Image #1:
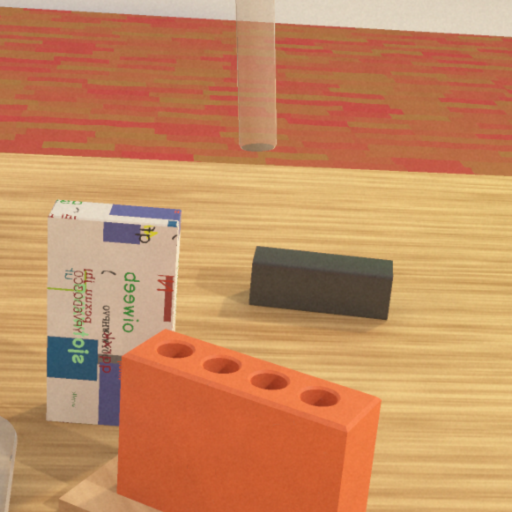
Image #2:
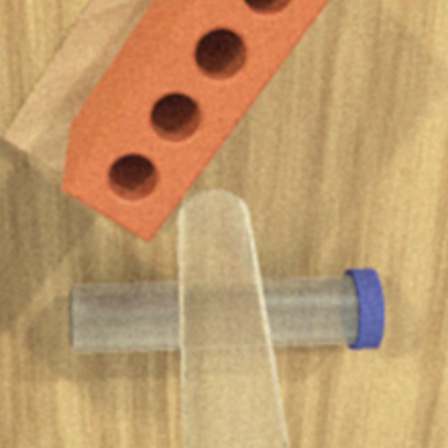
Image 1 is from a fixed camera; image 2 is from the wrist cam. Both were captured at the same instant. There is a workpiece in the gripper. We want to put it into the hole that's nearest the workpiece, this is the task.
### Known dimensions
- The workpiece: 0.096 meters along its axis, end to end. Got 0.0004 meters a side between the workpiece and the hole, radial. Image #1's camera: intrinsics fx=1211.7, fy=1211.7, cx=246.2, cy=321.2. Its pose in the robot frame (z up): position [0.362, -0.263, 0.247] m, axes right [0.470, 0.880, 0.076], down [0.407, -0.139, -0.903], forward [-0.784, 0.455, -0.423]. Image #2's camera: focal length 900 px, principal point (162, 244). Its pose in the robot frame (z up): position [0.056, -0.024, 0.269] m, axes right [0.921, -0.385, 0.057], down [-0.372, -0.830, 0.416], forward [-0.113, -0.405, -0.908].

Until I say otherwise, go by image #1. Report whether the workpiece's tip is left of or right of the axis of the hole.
Right
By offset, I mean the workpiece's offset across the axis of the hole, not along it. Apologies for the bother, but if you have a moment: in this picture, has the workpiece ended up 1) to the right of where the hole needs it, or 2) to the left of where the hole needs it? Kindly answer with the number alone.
1
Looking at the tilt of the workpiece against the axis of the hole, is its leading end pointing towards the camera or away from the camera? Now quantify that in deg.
Towards, 3°
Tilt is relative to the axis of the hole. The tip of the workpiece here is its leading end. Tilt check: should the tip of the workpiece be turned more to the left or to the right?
left
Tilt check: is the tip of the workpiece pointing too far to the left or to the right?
right
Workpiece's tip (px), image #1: (257, 147)
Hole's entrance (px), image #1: (221, 363)
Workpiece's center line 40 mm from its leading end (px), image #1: (255, 15)
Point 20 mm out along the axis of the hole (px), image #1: (225, 309)
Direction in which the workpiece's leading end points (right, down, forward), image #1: [0.02, 0.93, 0.38]
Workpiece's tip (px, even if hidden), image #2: (213, 218)
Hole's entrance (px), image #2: (175, 119)
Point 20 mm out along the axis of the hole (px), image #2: (182, 145)
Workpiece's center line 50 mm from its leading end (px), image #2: (234, 431)
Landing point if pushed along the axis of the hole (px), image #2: (178, 93)
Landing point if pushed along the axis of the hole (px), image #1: (239, 365)
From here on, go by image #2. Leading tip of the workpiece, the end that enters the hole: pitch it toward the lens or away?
Away
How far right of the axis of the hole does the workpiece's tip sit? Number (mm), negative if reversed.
2
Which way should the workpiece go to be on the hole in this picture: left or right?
left
